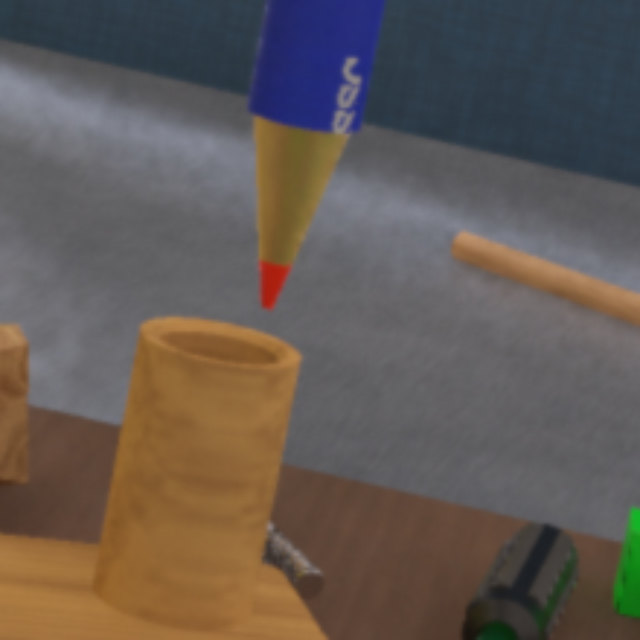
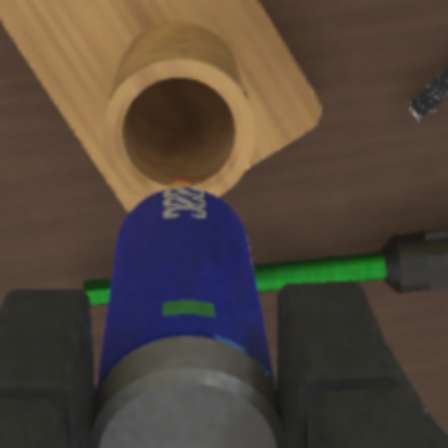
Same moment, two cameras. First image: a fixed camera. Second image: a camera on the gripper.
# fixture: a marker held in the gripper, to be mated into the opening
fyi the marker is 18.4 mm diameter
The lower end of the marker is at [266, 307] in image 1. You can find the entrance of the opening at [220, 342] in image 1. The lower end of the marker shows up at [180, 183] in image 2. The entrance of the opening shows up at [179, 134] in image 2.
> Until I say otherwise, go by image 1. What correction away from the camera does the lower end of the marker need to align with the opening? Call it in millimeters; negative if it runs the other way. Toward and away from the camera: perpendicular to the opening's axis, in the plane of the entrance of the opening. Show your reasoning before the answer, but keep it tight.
Image 1: leading end at [266, 307], opening at [220, 342]
Image 2: leading end at [180, 183], opening at [179, 134]
Let g be the gap along the axis, d the offset away from image 1's camera, and s the offset to the right in image 1
s ≈ 6.3 mm
In image 1 it looks 6.9 mm out along the axis: 0.97 g + 0.25 d = 6.9
In image 2 it looks 0.0 mm across the axis (right is positive): 0.97 d + 0.25 s = 0.0
Solving: g = 7.5 mm, d = -1.6 mm
Answer: +1.6
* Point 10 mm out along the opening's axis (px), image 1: [231, 283]
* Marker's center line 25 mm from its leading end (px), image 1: [295, 157]
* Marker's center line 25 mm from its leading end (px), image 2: [181, 234]
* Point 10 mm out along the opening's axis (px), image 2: [179, 149]
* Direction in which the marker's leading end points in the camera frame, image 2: [0.00, -0.21, 0.98]
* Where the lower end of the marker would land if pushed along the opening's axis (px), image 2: [180, 170]
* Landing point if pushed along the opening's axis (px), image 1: [258, 352]
